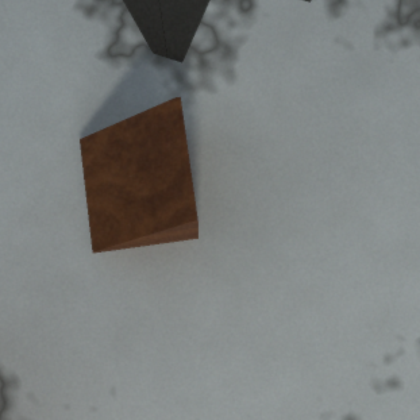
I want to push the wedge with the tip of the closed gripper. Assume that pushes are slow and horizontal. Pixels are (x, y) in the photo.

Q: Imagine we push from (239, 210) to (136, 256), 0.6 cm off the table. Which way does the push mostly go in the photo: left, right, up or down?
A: left

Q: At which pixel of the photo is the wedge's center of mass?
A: (152, 179)

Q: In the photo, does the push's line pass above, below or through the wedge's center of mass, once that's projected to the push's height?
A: Below it

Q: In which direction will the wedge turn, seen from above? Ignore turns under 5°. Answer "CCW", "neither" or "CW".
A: CW
